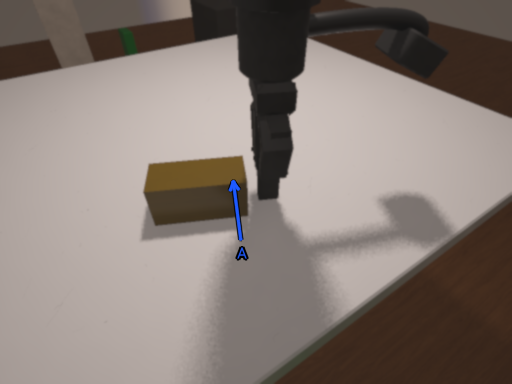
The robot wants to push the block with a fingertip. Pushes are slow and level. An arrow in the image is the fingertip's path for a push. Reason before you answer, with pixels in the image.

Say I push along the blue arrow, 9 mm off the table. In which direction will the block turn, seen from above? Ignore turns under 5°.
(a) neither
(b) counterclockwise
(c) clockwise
Center of mass: [199, 190]
Path: [240, 239] to [233, 181]
Looking along the push, its line passes 34 mm right of the center of mass.
Pushing on the right turns it counterclockwise.
Answer: b
